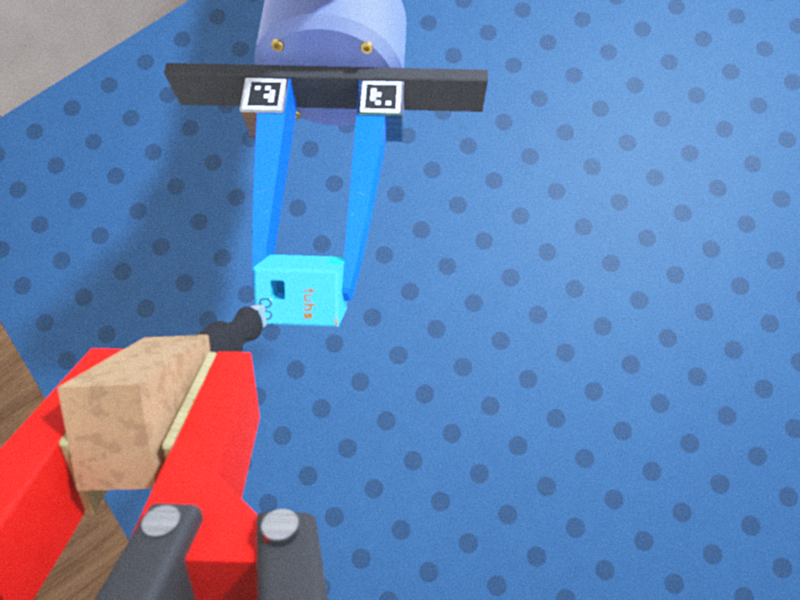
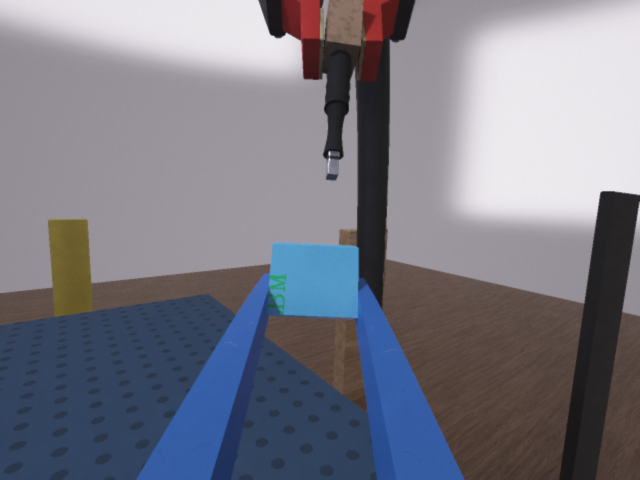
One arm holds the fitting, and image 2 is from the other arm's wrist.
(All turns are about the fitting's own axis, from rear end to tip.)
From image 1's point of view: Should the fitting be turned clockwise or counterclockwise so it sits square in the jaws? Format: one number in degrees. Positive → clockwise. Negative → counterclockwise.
5.1
